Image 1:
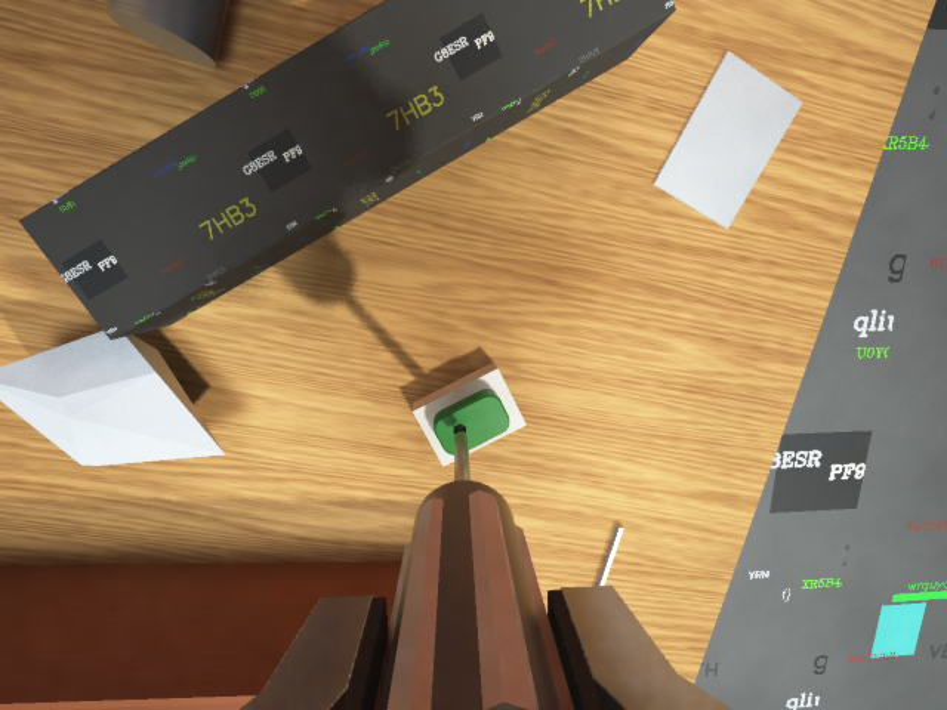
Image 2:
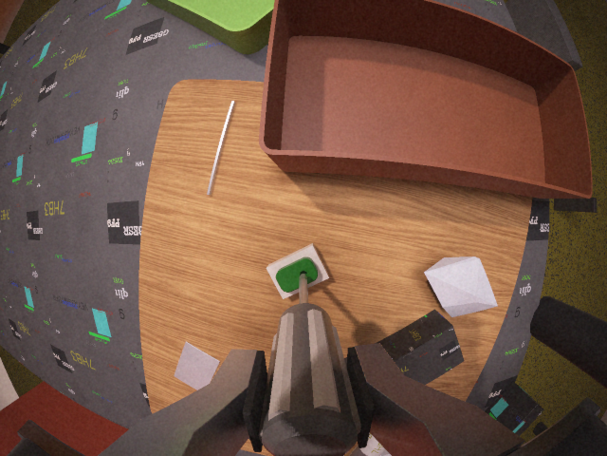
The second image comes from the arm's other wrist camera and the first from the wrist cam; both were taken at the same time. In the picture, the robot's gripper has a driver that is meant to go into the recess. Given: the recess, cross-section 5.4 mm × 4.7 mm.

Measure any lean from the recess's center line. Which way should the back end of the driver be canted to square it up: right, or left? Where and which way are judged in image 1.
It should be canted right.
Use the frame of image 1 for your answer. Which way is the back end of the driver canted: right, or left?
It's canted left.
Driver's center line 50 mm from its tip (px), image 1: [463, 501]
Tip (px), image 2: [303, 276]
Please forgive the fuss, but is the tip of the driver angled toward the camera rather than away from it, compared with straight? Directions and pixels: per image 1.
No
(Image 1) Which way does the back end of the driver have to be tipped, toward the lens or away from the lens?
Away from the lens
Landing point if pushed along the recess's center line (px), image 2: [303, 274]
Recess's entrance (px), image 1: [459, 430]
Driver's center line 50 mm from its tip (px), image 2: [304, 313]
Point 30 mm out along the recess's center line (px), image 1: [467, 466]
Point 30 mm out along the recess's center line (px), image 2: [300, 288]
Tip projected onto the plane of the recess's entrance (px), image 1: [459, 430]
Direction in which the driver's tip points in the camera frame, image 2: [-0.01, -0.15, 0.99]
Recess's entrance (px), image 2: [303, 274]
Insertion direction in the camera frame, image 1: [-0.08, -0.21, 0.97]
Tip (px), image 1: [460, 436]
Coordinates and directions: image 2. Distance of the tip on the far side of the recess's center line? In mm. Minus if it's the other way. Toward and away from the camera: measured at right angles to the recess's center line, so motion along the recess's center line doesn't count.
-0.1
